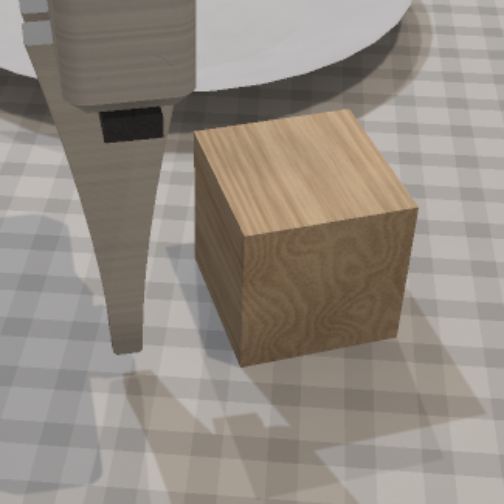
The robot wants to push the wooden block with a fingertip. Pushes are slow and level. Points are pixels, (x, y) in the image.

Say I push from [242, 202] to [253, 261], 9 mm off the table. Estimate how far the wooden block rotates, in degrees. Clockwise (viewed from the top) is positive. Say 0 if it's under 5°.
-9
